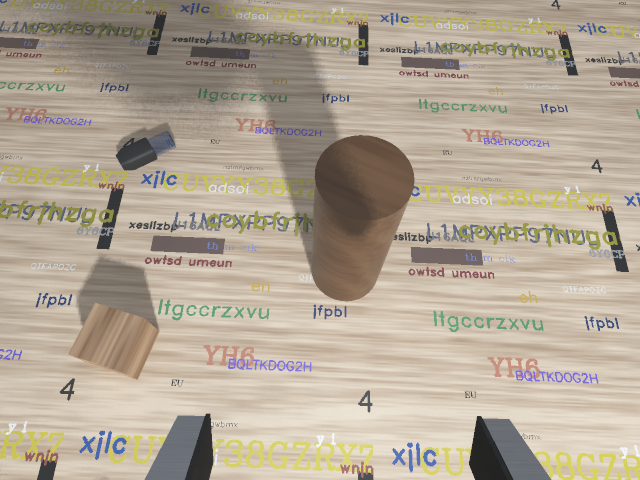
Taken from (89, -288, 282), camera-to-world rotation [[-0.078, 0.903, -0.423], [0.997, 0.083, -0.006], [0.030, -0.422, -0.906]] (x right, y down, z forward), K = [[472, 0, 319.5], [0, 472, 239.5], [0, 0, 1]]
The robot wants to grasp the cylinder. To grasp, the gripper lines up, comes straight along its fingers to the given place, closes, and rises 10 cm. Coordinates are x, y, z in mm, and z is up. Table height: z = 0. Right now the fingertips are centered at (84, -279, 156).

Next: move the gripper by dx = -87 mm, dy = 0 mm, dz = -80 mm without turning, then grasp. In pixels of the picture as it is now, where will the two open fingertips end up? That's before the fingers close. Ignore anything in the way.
(273, 246) and (407, 249)

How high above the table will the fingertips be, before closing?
77 mm

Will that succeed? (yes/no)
no

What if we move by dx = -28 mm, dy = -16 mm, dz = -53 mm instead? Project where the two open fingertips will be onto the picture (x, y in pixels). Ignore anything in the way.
(207, 357) and (379, 360)

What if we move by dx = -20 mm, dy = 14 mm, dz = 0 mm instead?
(277, 358) and (519, 362)
